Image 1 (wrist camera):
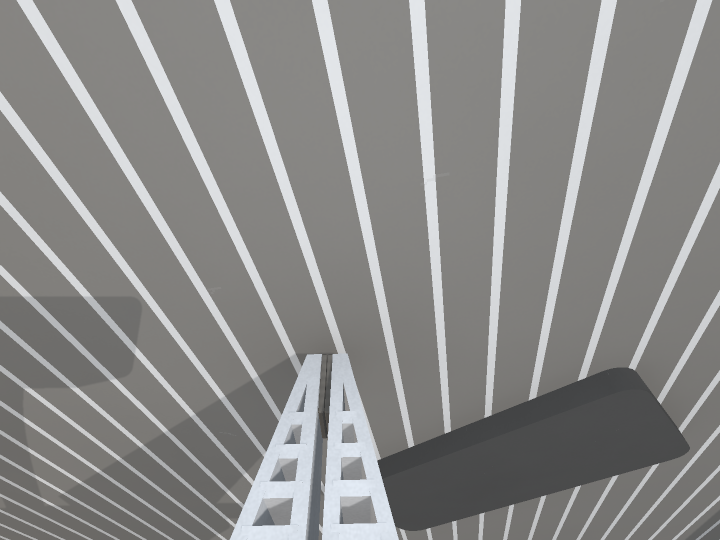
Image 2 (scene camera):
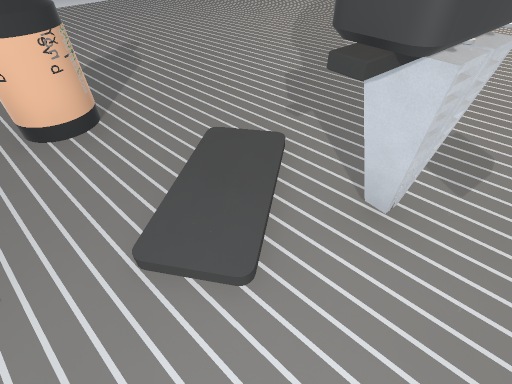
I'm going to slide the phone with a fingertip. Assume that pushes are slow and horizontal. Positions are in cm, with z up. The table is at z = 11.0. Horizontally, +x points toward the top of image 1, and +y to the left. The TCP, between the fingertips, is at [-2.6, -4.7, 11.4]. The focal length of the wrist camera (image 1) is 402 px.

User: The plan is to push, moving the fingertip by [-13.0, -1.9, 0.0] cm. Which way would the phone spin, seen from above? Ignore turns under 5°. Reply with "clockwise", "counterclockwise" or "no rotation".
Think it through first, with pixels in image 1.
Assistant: The push goes from [328, 368] to [378, 514].
In image 1, it goes mostly down.
The center of mass is at [493, 468].
The push's line passes left of the center of mass.
Pushing down, left of the center of mass, turns it counterclockwise.
Answer: counterclockwise
